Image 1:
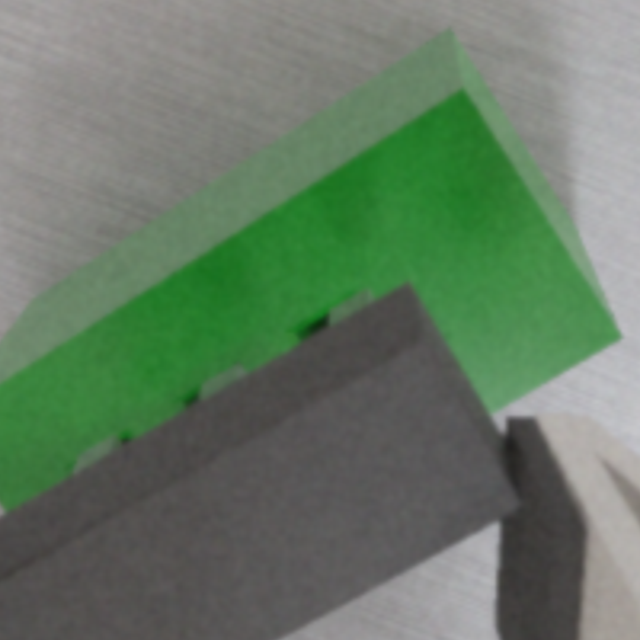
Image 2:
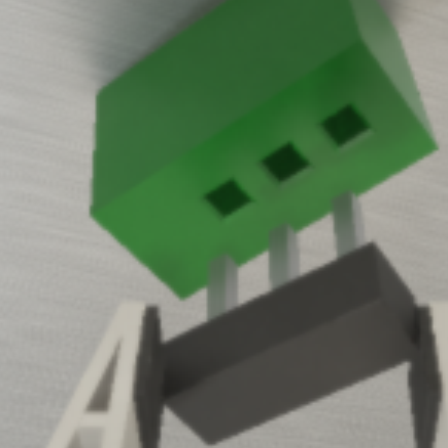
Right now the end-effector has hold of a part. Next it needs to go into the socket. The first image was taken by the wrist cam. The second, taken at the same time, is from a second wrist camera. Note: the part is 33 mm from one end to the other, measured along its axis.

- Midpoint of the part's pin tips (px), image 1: [232, 390]
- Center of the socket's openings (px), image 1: [227, 414]
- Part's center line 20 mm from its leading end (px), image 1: [225, 484]
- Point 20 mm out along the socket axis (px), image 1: [202, 501]
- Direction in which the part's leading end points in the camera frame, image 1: [0.03, -0.31, 0.95]
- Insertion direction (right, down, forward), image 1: [0.10, -0.30, 0.95]
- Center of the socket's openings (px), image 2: [285, 165]
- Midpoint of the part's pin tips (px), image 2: [283, 233]
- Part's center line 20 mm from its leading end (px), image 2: [286, 315]
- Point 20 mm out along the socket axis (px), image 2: [297, 240]
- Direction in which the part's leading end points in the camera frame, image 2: [-0.03, -0.72, 0.70]
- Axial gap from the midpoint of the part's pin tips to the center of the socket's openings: 10.8 mm
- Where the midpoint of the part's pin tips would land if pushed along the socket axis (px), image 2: [277, 194]
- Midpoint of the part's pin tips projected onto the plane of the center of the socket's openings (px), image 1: [243, 351]

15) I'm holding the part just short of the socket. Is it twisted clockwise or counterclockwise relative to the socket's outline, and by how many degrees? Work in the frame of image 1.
Clockwise, 2.4 degrees.

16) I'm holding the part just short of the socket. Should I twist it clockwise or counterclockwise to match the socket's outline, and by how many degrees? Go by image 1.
Counterclockwise, 2.4 degrees.

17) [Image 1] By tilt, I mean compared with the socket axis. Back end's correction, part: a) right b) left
b

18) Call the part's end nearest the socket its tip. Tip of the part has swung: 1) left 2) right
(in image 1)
1

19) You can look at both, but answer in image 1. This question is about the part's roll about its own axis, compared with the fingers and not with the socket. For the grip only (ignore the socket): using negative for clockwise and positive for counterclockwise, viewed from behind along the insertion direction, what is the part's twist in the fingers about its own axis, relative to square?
31.8°

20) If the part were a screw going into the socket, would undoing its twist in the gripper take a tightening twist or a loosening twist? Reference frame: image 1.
It would take a tightening twist of 31.8 degrees.

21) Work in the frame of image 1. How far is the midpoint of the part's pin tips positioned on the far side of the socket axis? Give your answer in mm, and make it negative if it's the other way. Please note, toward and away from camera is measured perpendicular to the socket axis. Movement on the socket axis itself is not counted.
-6.1

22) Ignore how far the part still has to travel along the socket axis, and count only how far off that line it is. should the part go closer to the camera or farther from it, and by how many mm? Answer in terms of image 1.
farther from the camera, 6.1 mm

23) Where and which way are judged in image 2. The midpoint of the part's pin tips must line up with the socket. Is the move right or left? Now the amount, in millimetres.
2.2 mm right

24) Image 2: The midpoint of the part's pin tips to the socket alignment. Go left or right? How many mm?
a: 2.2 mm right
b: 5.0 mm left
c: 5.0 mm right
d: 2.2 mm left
a
